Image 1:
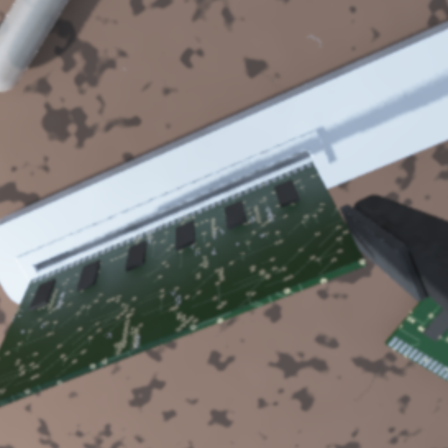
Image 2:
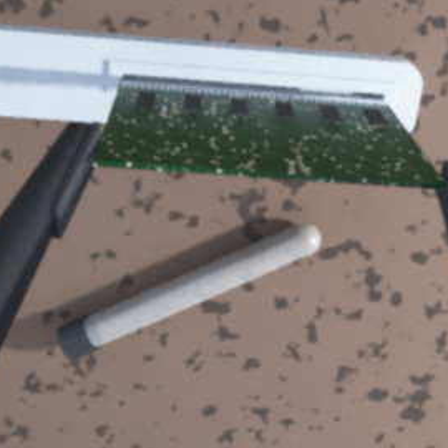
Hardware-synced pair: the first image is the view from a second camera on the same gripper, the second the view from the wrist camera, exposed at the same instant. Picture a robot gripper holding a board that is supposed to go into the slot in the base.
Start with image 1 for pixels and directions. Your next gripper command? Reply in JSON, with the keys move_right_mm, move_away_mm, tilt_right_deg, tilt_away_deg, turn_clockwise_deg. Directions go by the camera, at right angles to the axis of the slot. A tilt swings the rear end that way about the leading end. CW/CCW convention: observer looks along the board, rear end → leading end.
{"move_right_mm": -0.2, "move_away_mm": 0.0, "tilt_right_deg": 0, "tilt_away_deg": 0, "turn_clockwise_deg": 0}
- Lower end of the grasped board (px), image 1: (167, 224)
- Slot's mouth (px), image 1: (167, 213)
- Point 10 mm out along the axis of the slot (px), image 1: (166, 226)
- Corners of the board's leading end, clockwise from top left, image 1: (36, 276), (305, 163), (307, 168), (39, 281)
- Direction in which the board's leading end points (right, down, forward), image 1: [0.04, -0.38, 0.93]
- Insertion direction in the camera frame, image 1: [0.04, -0.38, 0.92]
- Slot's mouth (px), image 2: (254, 88)
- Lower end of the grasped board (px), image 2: (256, 95)
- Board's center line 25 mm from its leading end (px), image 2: (261, 121)
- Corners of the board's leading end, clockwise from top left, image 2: (126, 83), (382, 103), (381, 108), (126, 88)
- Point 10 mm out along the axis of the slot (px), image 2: (256, 97)
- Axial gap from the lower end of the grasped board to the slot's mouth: 8.9 mm
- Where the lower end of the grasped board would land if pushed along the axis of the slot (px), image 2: (254, 87)
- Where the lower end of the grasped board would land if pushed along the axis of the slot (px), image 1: (168, 213)
